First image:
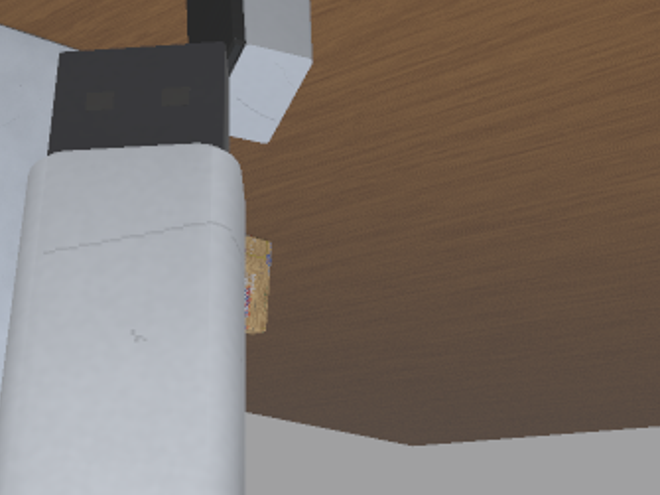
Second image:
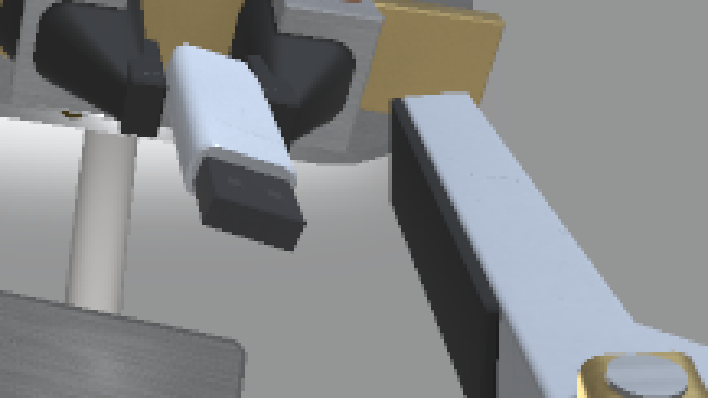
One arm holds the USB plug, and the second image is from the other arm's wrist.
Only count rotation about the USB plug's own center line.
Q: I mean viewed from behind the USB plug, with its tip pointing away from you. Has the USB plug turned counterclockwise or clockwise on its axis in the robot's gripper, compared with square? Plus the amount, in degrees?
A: 10 degrees counterclockwise
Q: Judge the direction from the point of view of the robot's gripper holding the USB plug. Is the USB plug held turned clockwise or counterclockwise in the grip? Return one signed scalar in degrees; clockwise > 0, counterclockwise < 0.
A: -10
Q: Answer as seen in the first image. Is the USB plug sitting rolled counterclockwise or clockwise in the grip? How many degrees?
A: 10 degrees counterclockwise
